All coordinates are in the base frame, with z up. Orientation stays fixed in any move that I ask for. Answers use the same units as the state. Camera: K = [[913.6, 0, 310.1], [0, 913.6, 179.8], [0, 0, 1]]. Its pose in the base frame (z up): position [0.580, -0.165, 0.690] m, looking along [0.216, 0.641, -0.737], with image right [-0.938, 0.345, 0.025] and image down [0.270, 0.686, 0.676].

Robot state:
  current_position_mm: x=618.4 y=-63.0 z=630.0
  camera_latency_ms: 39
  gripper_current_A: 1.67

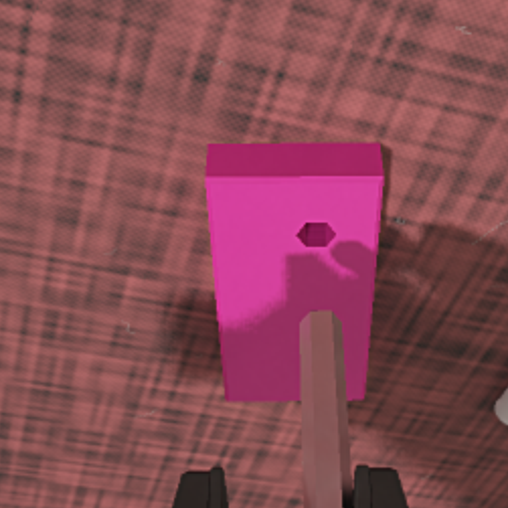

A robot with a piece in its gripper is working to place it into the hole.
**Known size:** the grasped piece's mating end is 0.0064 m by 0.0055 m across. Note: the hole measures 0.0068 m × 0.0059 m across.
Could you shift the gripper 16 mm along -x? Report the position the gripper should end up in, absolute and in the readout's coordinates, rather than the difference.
x=602.4 y=-63.0 z=630.0
